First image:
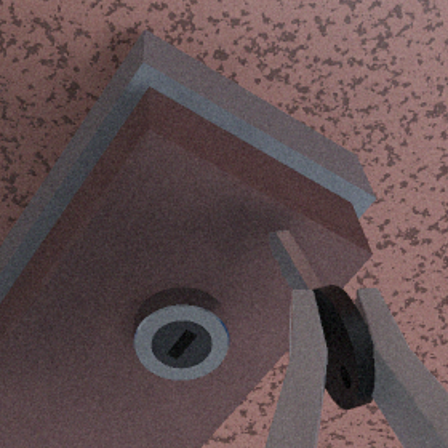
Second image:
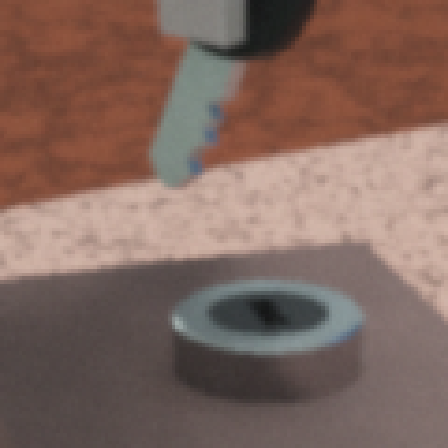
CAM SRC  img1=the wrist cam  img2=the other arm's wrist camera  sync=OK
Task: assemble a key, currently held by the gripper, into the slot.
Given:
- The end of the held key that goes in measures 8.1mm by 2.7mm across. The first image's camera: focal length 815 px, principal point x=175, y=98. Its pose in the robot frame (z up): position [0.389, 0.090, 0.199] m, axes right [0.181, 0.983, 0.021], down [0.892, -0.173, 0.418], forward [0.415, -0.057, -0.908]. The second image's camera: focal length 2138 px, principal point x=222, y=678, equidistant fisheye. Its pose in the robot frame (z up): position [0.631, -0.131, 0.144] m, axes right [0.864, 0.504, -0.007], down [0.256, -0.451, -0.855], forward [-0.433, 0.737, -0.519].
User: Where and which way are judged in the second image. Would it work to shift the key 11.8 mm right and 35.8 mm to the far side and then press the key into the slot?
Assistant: Not yet. That move goes the wrong way. Tilt the key's tail end 19.4° left and 5.5° to the near side, pivoting on its tip. Roll it 33.8° clockwise, as seen from its tail end. Shift the key 11.8 mm right and 35.8 mm to the near side. Then guide it straight in.
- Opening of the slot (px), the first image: x=181, y=344
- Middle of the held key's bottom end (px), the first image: x=274, y=235
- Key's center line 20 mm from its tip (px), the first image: x=316, y=308
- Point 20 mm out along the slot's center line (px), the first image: x=184, y=411
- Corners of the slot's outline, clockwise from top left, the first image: x=186, y=329, x=197, y=335, x=177, y=359, x=166, y=354
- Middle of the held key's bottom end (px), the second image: x=171, y=186
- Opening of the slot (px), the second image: x=268, y=312
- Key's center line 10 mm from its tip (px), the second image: x=196, y=115
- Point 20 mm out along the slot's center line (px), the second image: x=268, y=148
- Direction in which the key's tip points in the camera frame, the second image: [-0.33, 0.85, 0.41]
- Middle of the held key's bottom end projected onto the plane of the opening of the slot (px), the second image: x=171, y=214
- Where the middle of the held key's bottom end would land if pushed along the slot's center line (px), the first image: x=272, y=225
